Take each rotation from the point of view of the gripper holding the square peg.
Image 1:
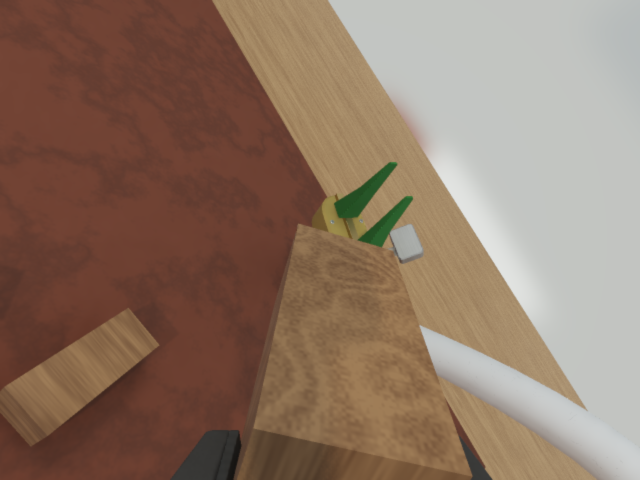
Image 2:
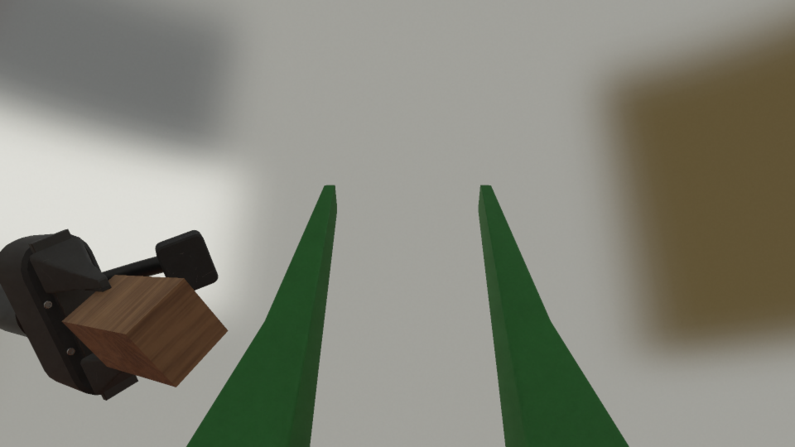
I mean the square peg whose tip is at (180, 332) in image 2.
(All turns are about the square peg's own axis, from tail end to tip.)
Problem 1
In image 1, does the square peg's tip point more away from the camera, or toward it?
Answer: away
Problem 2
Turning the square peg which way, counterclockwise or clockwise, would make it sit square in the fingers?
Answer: counterclockwise
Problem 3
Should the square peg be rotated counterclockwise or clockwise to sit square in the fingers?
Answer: counterclockwise
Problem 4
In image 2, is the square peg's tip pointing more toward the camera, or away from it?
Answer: toward
